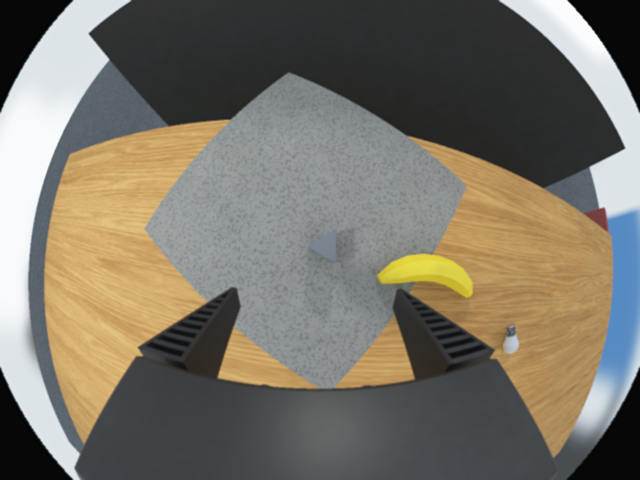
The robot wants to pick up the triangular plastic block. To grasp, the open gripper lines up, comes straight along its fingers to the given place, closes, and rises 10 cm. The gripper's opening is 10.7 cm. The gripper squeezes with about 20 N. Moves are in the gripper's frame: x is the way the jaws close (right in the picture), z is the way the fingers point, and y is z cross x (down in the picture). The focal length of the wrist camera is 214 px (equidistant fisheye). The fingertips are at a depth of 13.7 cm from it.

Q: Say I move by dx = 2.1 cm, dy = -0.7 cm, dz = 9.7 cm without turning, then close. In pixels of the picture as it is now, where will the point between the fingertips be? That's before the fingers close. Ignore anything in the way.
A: (337, 237)

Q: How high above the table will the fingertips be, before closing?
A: 1.5 cm

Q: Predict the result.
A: It's held firmly, and lifts cleanly.

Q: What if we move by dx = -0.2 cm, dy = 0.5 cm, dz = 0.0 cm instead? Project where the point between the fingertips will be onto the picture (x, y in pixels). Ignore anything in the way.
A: (313, 306)

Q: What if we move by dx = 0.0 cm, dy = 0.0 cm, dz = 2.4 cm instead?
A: (316, 280)

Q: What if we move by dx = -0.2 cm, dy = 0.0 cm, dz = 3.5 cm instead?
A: (314, 273)

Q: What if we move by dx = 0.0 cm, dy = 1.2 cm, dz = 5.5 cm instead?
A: (316, 273)

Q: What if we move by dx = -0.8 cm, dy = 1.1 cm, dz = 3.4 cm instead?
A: (307, 286)

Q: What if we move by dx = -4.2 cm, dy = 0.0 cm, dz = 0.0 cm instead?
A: (254, 298)

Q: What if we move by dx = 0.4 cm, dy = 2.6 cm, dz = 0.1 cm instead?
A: (321, 327)

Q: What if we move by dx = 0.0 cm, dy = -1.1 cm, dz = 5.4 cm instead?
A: (317, 251)
